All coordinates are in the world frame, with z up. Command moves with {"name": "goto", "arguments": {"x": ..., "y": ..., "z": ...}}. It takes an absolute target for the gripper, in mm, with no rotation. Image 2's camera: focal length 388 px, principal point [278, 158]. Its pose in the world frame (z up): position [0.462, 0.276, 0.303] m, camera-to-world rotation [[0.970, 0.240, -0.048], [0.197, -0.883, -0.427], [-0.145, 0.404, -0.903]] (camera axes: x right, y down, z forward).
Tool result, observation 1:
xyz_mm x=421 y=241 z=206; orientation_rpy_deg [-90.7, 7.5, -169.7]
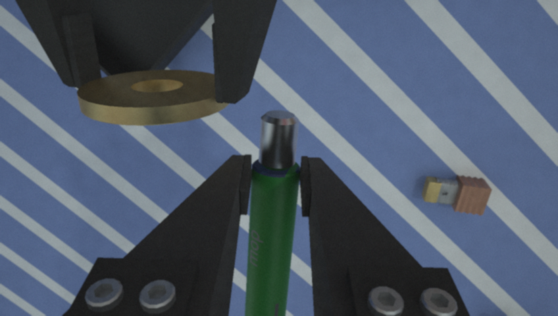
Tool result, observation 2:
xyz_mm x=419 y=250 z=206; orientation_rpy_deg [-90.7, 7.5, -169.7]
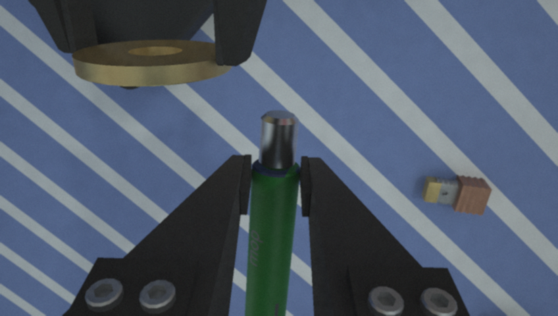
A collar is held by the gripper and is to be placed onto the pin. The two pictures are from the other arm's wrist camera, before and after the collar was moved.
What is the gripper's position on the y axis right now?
250

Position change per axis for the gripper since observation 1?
x=-2 y=9 z=0

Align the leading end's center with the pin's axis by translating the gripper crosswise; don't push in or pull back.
{"name": "goto", "arguments": {"x": 452, "y": 254, "z": 196}}
